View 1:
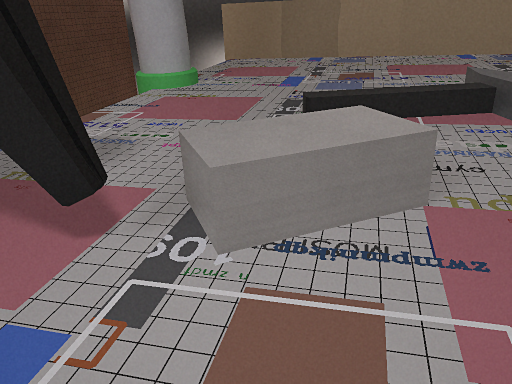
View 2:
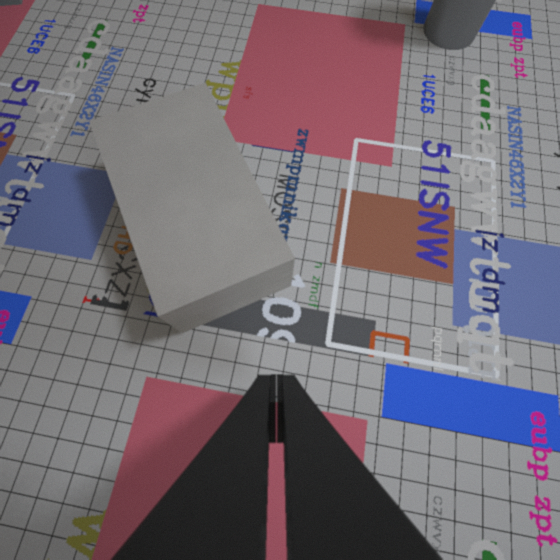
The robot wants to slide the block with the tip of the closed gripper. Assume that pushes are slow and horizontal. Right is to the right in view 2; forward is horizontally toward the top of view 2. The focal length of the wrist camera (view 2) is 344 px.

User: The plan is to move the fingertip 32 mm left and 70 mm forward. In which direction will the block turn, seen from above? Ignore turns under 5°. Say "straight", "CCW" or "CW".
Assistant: straight

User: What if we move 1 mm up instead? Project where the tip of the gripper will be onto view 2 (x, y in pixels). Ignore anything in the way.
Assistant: (276, 391)
